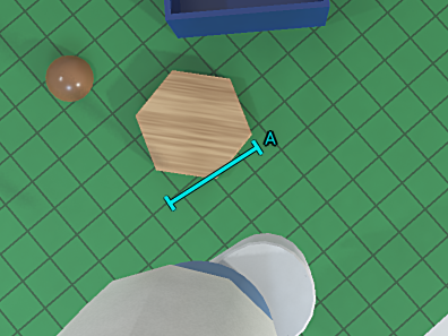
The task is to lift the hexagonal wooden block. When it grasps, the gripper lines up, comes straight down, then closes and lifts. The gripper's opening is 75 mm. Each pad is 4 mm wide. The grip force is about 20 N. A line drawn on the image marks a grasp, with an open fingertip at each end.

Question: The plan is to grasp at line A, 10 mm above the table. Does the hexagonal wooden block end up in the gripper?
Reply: No
